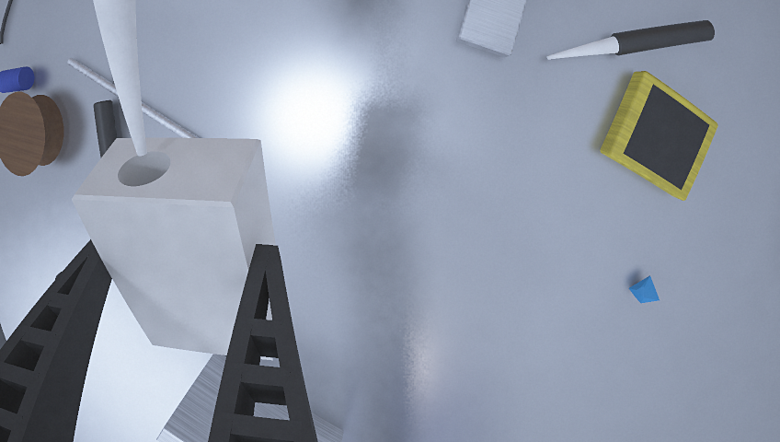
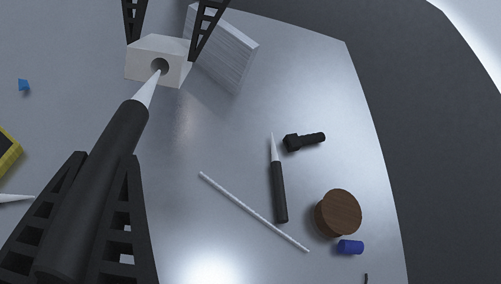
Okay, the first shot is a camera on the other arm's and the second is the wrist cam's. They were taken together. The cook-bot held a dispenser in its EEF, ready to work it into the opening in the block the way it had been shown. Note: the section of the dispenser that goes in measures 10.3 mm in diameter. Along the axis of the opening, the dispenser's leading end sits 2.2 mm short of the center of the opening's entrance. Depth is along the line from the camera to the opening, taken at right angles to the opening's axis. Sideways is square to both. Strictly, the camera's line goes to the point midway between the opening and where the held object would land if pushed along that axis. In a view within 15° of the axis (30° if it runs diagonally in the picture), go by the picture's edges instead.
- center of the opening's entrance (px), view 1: [143, 168]
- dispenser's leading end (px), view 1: [142, 153]
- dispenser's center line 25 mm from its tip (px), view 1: [118, 26]
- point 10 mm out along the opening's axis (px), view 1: [130, 123]
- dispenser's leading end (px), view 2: [159, 71]
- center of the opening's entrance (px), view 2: [159, 67]
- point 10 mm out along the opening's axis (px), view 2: [155, 71]
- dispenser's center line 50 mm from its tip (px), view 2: [131, 118]
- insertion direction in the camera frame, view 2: [-0.04, -0.49, 0.87]
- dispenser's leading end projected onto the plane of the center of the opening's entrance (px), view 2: [160, 70]
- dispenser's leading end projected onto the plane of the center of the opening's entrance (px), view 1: [145, 162]
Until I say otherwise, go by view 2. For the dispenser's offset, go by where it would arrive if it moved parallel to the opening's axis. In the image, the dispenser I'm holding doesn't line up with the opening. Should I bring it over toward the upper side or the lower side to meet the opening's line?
upper
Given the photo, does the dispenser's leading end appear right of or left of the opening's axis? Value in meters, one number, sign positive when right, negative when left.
0.0001
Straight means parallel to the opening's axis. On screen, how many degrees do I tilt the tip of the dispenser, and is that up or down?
7.5°, down
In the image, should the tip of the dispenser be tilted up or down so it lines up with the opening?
down
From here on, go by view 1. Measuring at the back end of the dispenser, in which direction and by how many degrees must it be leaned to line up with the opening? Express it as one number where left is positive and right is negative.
+3.4°
